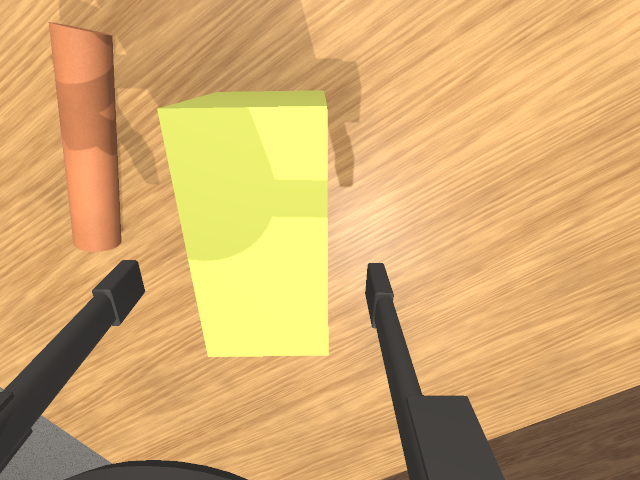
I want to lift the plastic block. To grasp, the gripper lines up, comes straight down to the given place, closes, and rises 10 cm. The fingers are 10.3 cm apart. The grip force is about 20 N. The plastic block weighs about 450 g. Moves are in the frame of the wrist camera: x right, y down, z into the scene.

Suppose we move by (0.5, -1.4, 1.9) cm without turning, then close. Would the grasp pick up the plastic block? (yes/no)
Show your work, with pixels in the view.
Open fingertips: (170, 245) and (370, 248)
Their height above the table: 4.4 cm
Way in: clear.
The fingers overlap it by 3.5 cm from their tips.
Width at the pads: 5.7 cm
Once gripped, the pads press on it head-on.
Weight: about 450 g
Center of mass: (269, 215), 1.6 cm horizontally from the middle of where it's gripped
The pads can hold that.
Answer: yes
